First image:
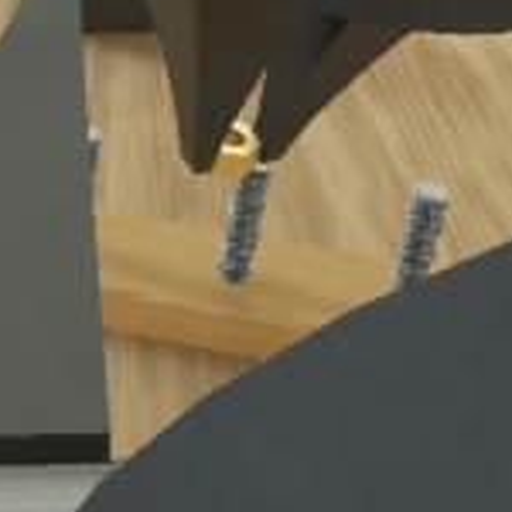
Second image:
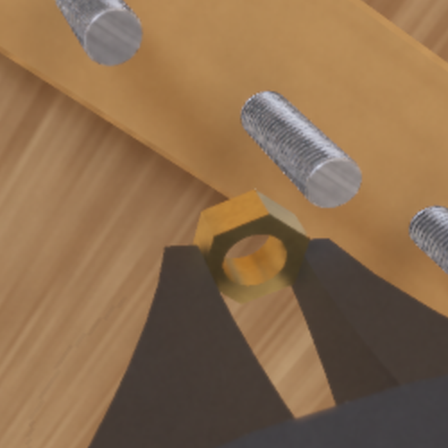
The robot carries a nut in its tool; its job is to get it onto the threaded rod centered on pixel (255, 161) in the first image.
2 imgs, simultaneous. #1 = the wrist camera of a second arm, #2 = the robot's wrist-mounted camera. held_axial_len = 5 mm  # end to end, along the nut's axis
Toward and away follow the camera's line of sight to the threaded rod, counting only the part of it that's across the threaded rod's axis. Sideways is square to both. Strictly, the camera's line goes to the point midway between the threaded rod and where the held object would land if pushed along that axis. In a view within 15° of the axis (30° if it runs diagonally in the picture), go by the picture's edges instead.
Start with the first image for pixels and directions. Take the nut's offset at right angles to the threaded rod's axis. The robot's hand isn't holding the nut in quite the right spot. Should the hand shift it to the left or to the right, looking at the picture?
It should shift it to the right.
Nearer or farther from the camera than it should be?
nearer
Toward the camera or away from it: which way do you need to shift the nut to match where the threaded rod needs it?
Away
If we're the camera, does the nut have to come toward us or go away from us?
away from us
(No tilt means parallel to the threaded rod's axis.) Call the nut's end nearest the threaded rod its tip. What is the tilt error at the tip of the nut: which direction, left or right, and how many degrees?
Left, 4°
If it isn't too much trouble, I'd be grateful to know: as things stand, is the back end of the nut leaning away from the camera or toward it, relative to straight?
Toward
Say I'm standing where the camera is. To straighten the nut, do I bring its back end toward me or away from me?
Away
